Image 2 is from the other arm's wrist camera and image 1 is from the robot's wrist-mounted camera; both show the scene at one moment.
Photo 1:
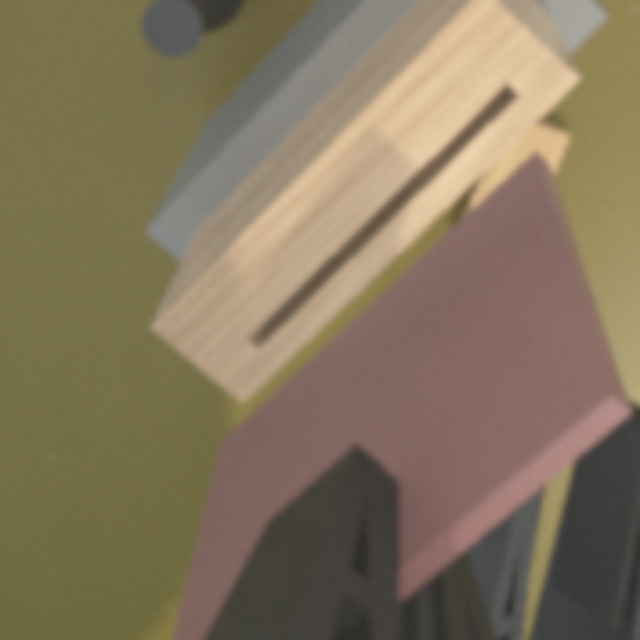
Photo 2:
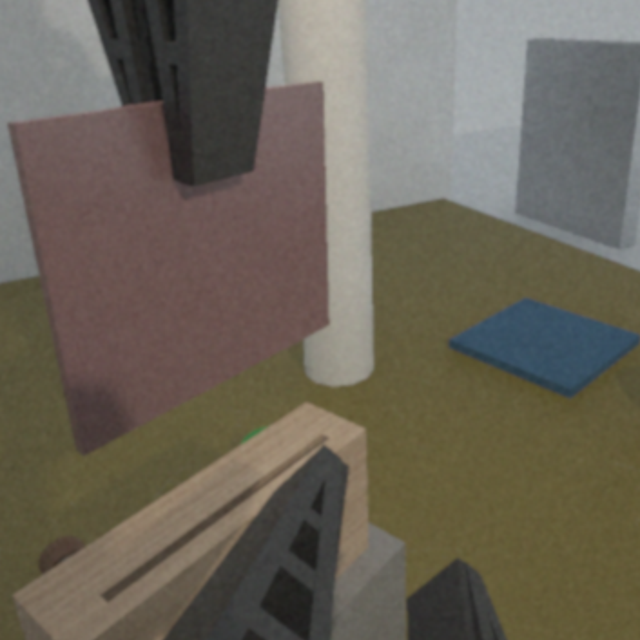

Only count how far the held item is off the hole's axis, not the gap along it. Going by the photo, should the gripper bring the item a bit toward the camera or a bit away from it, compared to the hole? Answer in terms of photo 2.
A bit toward the camera, 1 mm.
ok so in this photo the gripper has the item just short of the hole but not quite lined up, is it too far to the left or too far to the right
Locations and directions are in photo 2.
too far to the right
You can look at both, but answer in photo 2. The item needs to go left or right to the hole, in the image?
Left
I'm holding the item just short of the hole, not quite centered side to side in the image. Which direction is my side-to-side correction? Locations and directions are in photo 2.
Leftward.
